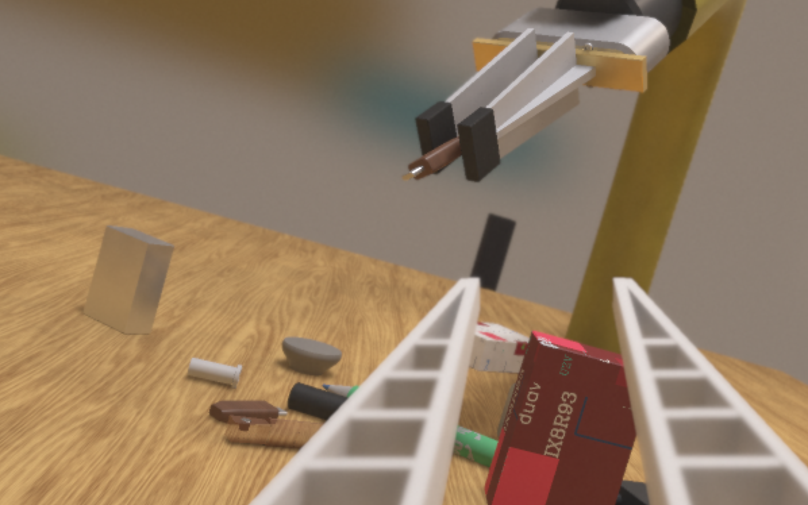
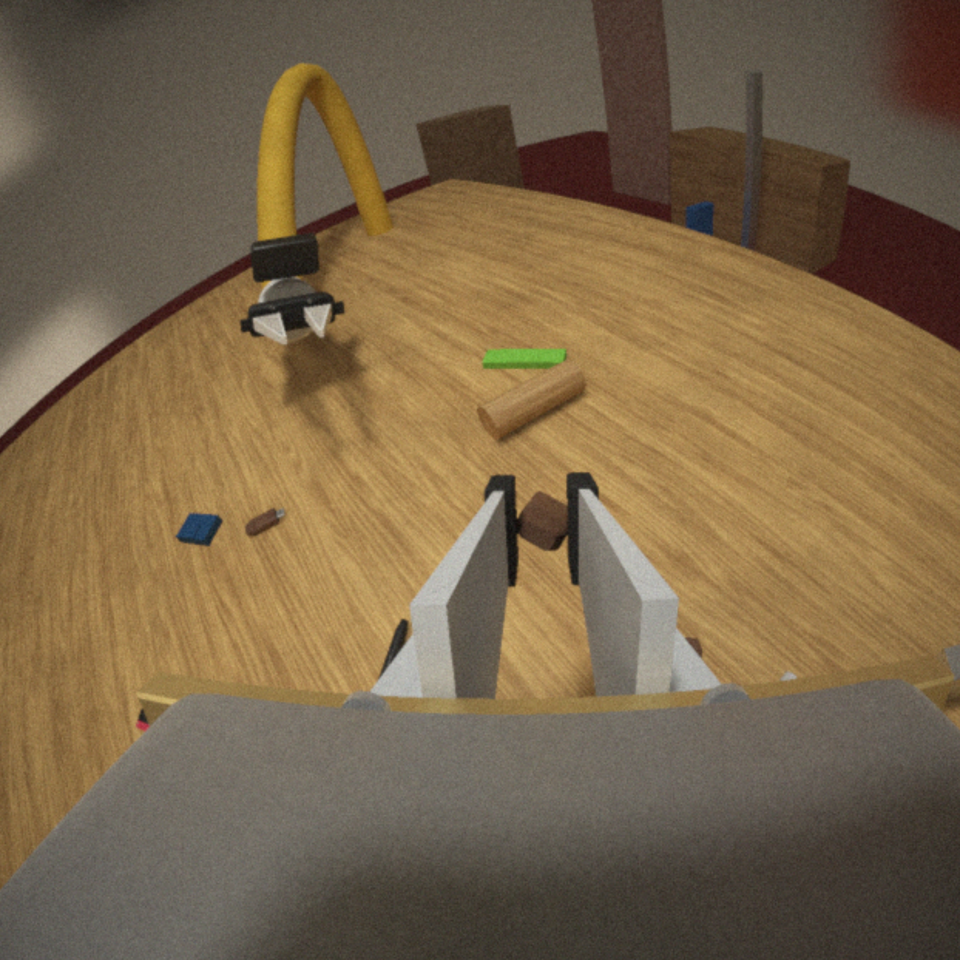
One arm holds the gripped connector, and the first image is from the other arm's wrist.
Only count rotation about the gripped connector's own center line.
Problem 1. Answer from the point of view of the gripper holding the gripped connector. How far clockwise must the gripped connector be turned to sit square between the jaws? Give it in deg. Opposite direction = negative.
-29

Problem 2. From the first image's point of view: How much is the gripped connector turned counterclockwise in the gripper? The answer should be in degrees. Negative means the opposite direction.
+29

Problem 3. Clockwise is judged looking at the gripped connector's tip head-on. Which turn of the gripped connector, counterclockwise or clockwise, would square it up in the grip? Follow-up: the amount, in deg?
29 deg clockwise
